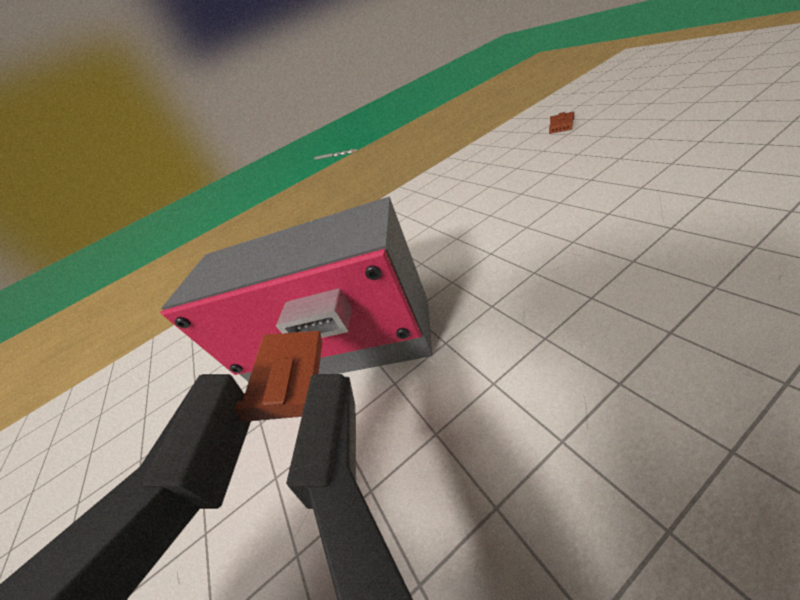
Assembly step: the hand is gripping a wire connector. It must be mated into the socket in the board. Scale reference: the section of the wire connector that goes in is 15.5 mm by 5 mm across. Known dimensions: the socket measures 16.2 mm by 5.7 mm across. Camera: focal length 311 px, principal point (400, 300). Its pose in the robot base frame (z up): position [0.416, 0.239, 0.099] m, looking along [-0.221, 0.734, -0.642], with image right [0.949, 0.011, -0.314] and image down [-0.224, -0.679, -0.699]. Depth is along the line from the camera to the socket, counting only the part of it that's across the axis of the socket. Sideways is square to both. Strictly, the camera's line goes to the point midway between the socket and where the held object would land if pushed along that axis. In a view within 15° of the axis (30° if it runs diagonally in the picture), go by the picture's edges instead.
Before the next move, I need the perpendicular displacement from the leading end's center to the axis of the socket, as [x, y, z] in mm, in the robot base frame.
[2.0, 0.0, -4.1]
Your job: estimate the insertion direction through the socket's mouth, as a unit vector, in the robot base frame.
[0.00, 1.00, 0.00]
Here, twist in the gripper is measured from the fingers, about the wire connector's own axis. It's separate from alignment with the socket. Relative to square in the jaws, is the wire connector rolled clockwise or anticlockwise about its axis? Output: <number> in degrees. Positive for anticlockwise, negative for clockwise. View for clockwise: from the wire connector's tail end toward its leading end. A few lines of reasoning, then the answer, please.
Across its leading end, its midline runs from (265, 340) to (321, 336)
Square in the fingers, that would run from (265, 340) to (321, 336)
So it's rolled about 0°
Final answer: 0
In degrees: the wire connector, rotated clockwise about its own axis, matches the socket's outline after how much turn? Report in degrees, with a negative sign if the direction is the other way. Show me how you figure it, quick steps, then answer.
Across its leading end, its midline runs from (265, 340) to (321, 336)
Matched to the socket, that would run from (269, 345) to (318, 330)
So it's rolled about 18° clockwise
Final answer: -18
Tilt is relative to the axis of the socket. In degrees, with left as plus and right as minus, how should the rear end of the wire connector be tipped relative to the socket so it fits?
+5°
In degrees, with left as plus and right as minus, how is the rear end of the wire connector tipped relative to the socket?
-5°
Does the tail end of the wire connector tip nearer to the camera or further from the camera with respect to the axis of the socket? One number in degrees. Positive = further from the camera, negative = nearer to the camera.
-4
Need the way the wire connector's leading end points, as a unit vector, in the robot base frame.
[-0.11, 0.99, 0.00]
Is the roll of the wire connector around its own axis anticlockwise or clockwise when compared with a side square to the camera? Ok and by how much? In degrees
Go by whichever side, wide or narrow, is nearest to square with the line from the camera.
anticlockwise, 20 deg
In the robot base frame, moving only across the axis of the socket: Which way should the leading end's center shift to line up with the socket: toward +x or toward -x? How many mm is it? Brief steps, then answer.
Move to the right ≈ 4.2 mm, along [0.75, 0.00, -0.66]
Move further from the camera ≈ 1.7 mm, along [-0.66, 0.00, -0.75]
x: 4.2 × 0.75 + 1.7 × -0.66 = 2.0 mm
Final answer: +x, 2.0 mm
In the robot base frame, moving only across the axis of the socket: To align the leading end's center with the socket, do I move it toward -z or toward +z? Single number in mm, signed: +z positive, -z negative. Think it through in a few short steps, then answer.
Move to the right ≈ 4.2 mm, along [0.75, 0.00, -0.66]
Move further from the camera ≈ 1.7 mm, along [-0.66, 0.00, -0.75]
z: 4.2 × -0.66 + 1.7 × -0.75 = -4.0 mm
Final answer: -4.0
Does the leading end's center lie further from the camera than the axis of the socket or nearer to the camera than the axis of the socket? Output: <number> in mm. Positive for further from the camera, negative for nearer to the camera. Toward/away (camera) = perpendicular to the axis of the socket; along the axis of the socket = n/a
-1.7
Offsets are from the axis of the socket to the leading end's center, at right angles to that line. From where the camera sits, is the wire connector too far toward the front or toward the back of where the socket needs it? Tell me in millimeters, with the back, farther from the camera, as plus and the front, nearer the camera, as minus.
-1.7 mm
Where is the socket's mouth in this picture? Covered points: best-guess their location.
(312, 328)
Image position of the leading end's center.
(293, 338)
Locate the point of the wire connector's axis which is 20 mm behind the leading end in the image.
(279, 401)
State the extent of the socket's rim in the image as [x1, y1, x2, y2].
[284, 316, 340, 339]
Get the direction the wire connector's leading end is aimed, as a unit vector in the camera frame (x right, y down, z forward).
[-0.10, -0.65, 0.75]
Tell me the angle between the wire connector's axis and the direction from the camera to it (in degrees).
48 deg
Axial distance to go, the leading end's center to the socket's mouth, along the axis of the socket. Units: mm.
6.5 mm
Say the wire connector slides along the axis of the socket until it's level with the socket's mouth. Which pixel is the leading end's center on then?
(299, 321)
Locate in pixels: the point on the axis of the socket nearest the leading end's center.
(307, 345)
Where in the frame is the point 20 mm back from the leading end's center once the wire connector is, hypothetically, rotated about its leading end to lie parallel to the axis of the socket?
(271, 403)
